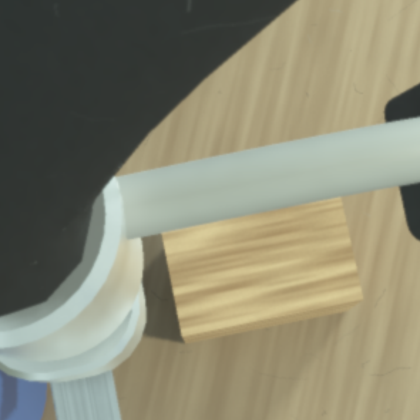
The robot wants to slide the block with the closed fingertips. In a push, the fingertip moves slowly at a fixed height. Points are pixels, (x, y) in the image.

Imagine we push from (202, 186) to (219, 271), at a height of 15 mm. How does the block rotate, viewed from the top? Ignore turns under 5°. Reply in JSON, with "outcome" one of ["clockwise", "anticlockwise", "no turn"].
{"outcome": "anticlockwise"}

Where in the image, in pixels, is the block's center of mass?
(258, 271)

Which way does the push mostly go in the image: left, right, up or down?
down
